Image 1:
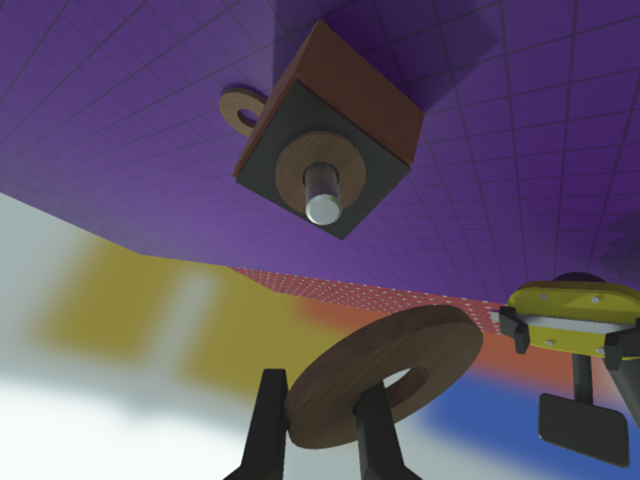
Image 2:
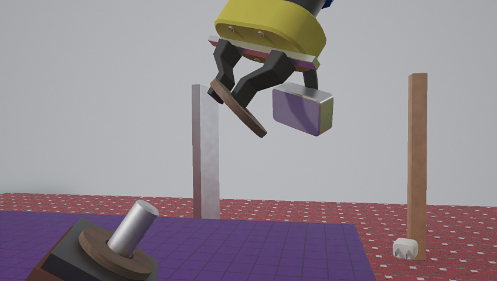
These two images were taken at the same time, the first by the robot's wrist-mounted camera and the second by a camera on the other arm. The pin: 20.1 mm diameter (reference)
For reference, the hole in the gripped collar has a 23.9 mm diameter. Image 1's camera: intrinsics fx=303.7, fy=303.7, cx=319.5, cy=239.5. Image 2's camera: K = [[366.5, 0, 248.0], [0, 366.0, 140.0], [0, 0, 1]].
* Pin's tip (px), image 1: (324, 212)
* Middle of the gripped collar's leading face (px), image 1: (381, 373)
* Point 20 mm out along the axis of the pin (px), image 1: (326, 234)
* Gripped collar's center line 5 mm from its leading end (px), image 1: (390, 390)
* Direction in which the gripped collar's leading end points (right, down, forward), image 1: [-0.35, -0.60, 0.72]
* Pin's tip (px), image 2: (149, 205)
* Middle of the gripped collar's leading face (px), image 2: (236, 110)
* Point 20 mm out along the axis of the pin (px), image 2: (164, 183)
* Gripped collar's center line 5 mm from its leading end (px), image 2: (240, 106)
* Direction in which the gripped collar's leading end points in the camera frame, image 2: [-0.73, 0.68, 0.11]
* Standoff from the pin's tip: 96.4 mm
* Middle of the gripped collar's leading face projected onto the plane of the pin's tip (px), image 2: (164, 215)
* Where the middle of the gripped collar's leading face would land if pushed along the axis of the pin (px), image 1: (343, 197)
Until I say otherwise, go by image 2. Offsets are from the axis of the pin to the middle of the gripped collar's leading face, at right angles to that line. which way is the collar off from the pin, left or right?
right
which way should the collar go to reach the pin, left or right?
left
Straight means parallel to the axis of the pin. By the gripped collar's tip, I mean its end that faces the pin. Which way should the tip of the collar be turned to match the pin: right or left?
Right
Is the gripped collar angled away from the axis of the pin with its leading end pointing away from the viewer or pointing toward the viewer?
Away
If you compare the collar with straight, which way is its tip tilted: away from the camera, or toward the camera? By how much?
Away from the camera, 13.5 degrees
